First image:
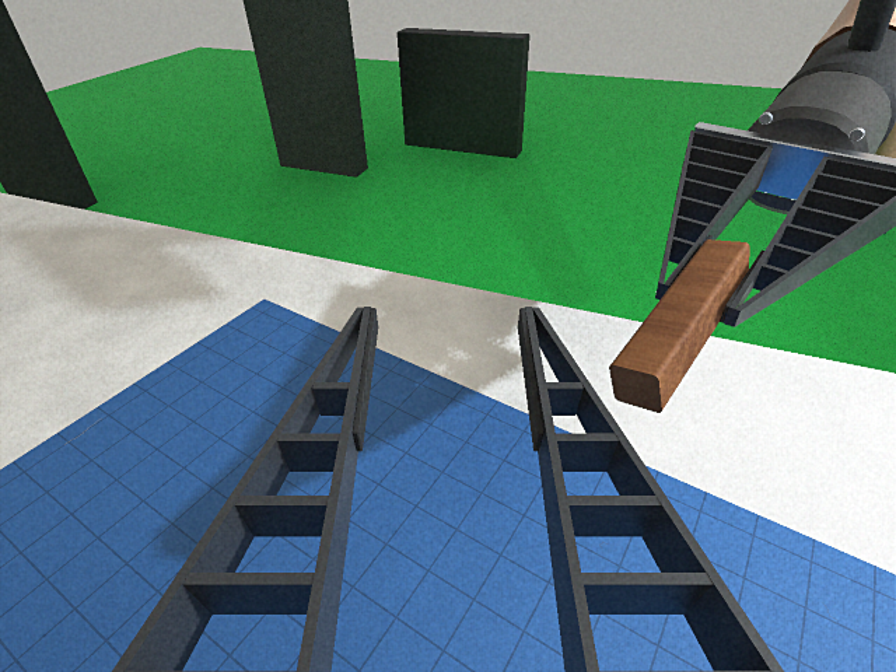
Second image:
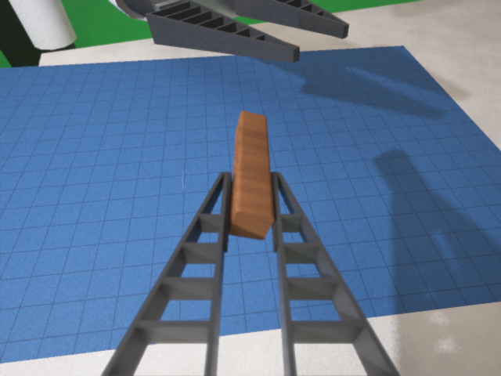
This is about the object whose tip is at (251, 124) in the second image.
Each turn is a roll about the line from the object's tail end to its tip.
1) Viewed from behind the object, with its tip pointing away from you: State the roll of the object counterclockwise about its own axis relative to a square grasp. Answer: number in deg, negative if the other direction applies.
-15
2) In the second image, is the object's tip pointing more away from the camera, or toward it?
away
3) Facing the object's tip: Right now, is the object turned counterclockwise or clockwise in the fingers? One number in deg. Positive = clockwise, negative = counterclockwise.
-15
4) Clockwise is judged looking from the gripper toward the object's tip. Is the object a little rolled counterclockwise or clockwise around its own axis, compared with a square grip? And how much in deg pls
clockwise, 15 degrees
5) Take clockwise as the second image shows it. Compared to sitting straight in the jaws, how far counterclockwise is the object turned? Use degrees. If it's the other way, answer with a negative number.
-15
